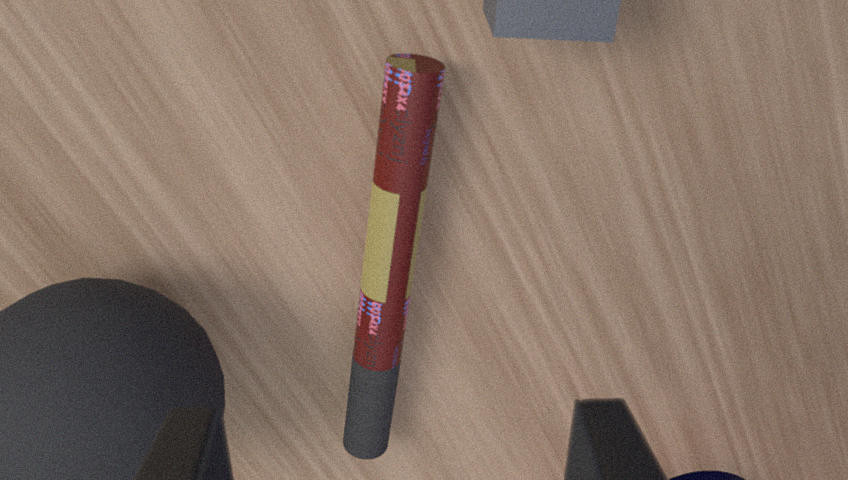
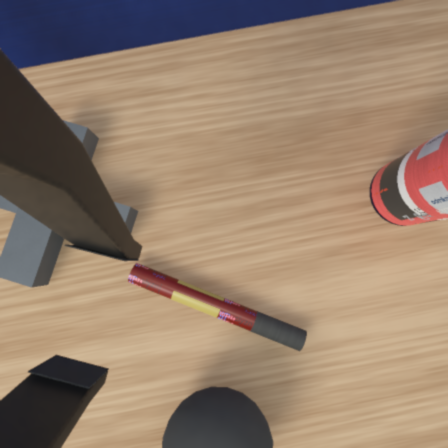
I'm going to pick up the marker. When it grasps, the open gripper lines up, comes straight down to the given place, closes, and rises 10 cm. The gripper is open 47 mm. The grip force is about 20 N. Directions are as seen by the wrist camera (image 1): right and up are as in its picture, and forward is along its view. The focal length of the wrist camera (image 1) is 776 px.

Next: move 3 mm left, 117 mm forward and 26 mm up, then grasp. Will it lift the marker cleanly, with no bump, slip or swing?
No
